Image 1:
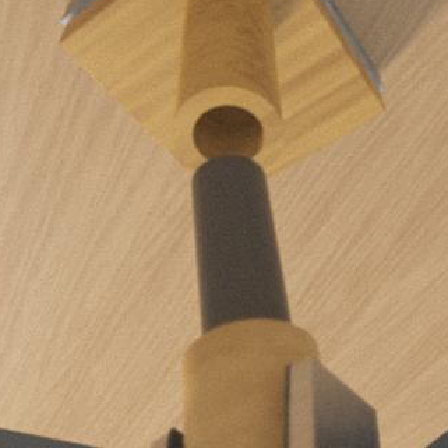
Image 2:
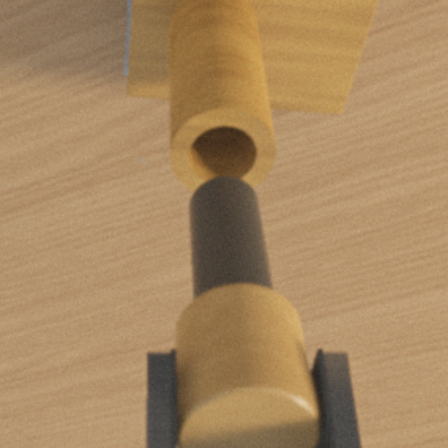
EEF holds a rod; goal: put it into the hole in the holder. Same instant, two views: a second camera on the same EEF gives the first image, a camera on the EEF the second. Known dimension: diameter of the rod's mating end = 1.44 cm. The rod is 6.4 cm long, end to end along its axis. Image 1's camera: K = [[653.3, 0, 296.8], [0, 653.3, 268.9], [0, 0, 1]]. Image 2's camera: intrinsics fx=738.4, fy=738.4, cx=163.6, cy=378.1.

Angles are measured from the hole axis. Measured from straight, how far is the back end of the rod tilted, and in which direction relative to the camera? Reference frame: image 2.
7°, toward the camera
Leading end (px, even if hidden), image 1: [228, 177]
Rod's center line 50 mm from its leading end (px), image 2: [241, 373]
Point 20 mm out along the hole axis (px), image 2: [227, 215]
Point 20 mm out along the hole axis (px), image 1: [228, 197]
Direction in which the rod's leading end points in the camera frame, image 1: [-0.15, -0.77, 0.62]
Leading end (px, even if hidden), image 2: [223, 203]
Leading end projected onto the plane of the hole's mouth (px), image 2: [219, 158]
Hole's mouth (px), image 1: [228, 136]
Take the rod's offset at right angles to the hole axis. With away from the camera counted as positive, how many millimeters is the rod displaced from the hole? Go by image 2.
1 mm
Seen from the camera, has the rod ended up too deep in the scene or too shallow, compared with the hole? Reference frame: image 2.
Too deep
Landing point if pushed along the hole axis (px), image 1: [228, 132]
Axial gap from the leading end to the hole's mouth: 15 mm
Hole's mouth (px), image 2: [222, 155]
